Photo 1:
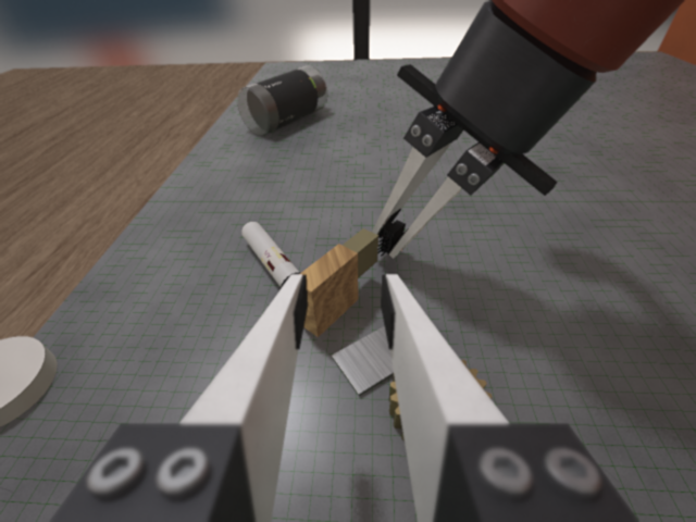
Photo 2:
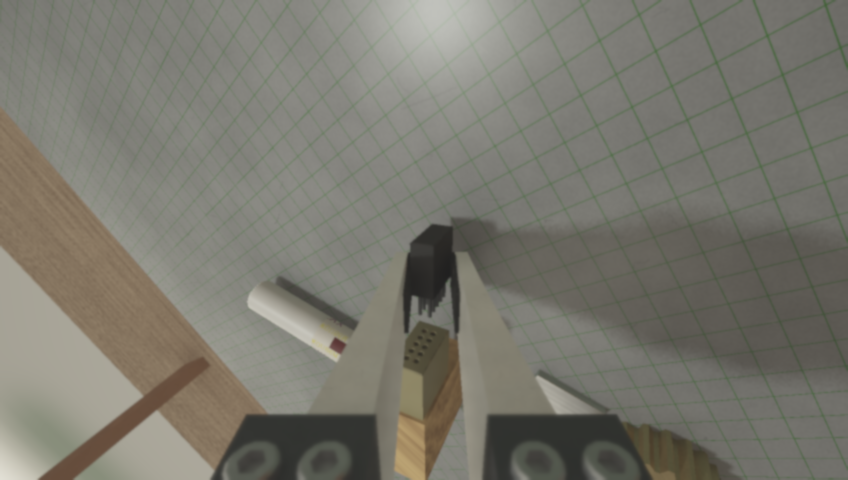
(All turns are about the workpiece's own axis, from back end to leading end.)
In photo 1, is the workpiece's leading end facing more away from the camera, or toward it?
toward
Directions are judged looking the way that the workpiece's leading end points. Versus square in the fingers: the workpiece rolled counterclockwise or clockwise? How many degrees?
clockwise, 21.5°
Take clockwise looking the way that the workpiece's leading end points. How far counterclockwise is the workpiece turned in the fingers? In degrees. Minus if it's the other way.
-21.5
